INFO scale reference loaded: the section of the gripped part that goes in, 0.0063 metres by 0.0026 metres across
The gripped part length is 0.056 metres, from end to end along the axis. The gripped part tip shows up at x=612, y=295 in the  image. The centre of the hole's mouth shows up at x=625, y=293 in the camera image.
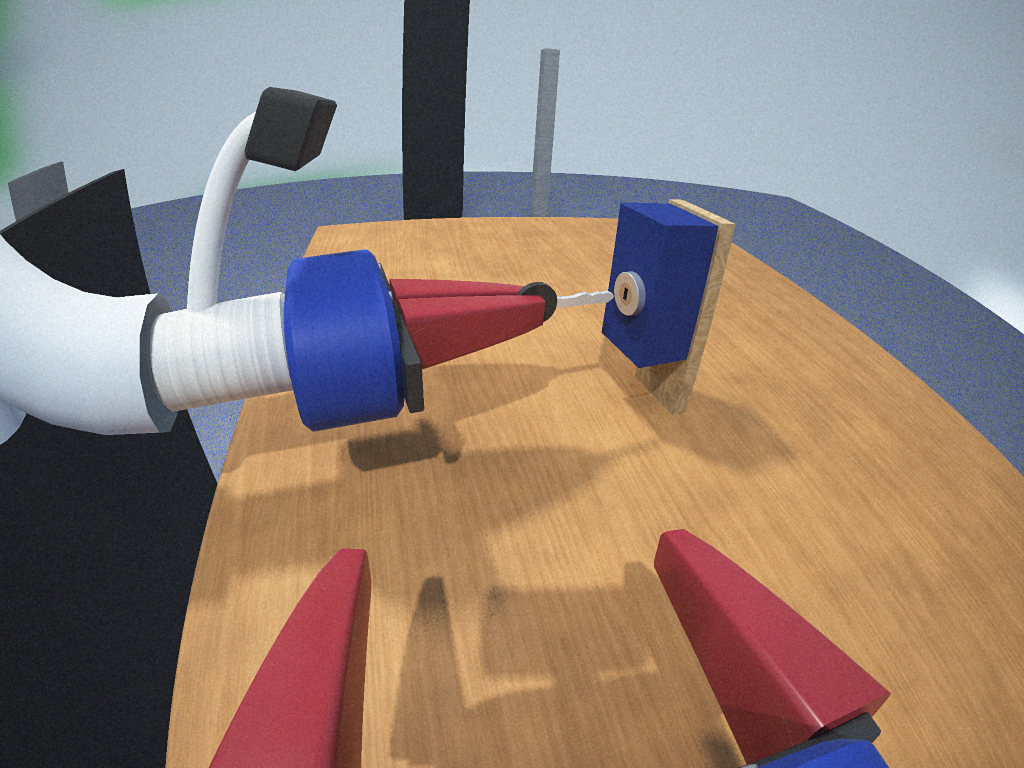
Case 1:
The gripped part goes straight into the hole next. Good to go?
Yes. It's lined up and straight, so slide it straight in.
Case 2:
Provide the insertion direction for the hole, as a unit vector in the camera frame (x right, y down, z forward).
[0.93, -0.16, 0.33]
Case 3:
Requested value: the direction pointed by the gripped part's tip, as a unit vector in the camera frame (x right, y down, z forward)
[0.93, -0.16, 0.32]
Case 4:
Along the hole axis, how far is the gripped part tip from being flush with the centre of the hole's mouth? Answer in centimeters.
0.87 cm
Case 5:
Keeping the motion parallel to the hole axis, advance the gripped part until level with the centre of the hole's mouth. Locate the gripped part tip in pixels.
x=625, y=294
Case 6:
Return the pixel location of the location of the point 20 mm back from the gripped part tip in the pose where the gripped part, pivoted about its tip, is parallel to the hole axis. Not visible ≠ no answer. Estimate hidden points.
x=579, y=298
